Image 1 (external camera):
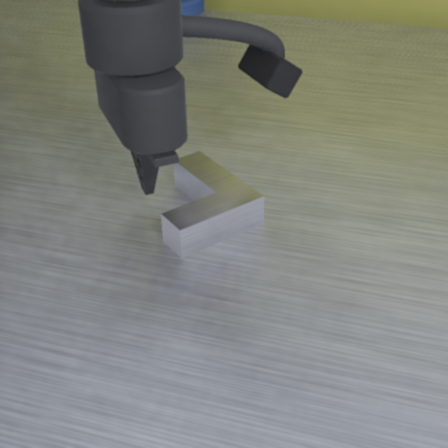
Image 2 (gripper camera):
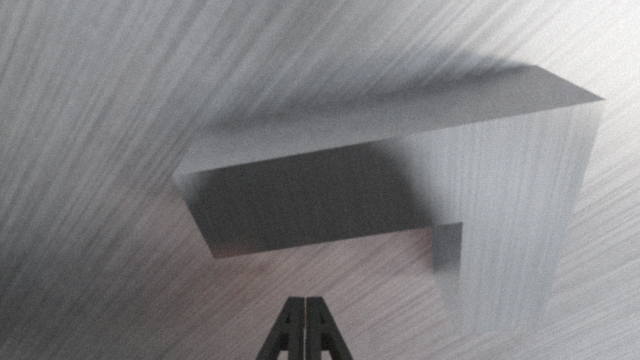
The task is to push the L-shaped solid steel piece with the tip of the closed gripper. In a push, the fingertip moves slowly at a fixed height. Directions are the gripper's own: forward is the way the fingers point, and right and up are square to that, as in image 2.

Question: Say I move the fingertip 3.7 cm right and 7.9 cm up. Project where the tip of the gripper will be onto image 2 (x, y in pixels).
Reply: (508, 39)

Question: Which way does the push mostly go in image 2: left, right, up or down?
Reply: up

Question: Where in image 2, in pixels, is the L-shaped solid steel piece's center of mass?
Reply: (419, 196)

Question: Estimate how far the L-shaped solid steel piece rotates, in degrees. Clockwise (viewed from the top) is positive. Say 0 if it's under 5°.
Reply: 38
